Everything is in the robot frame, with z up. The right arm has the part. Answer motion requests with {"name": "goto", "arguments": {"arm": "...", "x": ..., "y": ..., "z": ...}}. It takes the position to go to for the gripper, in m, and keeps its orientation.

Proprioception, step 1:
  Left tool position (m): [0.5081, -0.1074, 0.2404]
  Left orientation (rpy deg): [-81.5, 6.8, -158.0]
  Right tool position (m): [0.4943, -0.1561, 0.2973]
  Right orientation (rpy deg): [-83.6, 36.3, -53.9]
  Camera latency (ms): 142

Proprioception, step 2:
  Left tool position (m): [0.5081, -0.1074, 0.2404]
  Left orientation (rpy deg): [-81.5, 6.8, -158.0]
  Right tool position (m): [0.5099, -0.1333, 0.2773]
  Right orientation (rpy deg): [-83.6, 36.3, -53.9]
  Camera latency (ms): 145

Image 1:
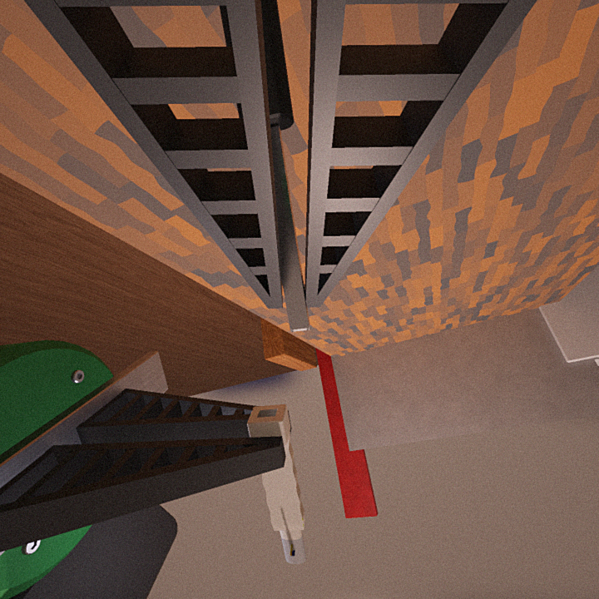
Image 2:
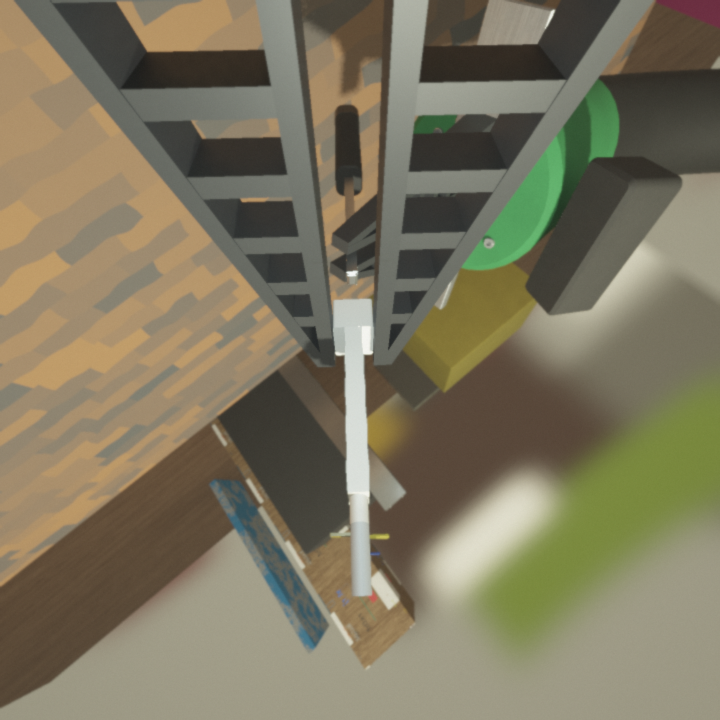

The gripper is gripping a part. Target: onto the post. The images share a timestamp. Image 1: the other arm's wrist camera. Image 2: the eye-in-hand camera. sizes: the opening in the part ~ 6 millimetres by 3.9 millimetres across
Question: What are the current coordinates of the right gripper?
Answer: [0.5099, -0.1333, 0.2773]

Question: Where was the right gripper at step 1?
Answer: [0.4943, -0.1561, 0.2973]
